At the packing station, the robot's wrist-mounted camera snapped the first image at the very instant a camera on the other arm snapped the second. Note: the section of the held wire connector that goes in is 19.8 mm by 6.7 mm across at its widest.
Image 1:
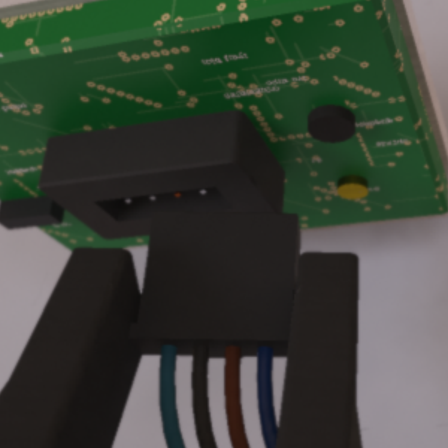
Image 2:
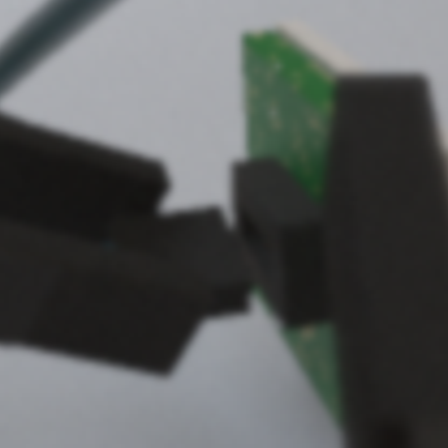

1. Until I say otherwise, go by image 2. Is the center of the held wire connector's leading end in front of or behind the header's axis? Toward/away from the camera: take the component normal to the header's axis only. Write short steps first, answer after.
Image 2: leading end at [236, 257], header at [255, 241]
Image 1: leading end at [229, 222], header at [164, 205]
Let g be the gap along the axis, d the offset away from image 2's camera, and s the offset downward in image 2
s ≈ 2.0 mm
In image 2 it looks 3.2 mm out along the axis: 0.97 g + 0.22 d = 3.2
In image 1 it looks 9.1 mm across the axis (right is positive): -0.55 d + 0.83 s = 9.1
Solving: g = 6.4 mm, d = -13.5 mm
Answer: in front

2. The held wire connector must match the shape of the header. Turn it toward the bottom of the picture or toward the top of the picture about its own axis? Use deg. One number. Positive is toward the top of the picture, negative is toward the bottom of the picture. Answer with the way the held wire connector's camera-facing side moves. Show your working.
Across its leading end, its midline runs from [236, 273] to [237, 240]
Matched to the header, that would run from [237, 276] to [235, 237]
So it's rolled about 15° toward the bottom of the picture
Answer: 15

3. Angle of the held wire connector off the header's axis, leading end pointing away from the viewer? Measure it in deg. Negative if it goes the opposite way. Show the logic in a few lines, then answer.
If it were straight, the held wire connector would be seen about 78° from end-on
It's seen about 78° from end-on
Its rear end leans 78 - 78 = 0°
Answer: 0

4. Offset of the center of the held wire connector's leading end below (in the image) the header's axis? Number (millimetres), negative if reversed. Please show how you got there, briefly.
Leading end at [236, 257], header at [255, 241]
Gap along the axis ≈ 6.4 mm
Pushed straight in, it lands at [275, 251]
Its miss has a component of 12.1 px toward the bottom of the picture
Scale that way ≈ 6.08 px/mm
Offset = 12.1 / 6.08 = 2.0 mm
Answer: 2.0

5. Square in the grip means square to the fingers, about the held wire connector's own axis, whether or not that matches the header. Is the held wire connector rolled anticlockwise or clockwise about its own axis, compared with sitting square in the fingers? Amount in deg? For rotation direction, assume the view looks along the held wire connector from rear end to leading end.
0 degrees

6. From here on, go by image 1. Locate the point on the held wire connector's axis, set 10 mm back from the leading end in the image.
[223, 288]

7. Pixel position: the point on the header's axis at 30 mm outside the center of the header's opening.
[139, 398]

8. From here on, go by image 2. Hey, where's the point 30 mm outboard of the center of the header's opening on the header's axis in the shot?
[79, 268]

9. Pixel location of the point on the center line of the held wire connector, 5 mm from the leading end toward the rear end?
[206, 261]

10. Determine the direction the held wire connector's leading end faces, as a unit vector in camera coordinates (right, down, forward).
[0.97, -0.12, 0.19]

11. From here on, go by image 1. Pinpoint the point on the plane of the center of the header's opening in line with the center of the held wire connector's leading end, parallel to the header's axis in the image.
[232, 182]

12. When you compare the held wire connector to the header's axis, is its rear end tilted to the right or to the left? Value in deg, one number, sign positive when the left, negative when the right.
0
